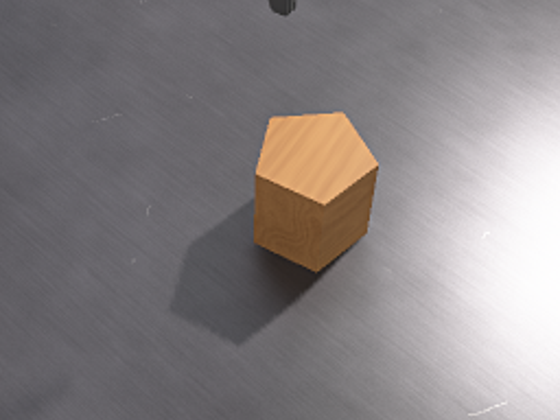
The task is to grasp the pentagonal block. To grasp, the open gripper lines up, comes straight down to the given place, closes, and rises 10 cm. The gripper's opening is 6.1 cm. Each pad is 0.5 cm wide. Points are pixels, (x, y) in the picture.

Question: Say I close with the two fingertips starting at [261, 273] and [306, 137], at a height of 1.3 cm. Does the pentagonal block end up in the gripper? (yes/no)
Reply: yes
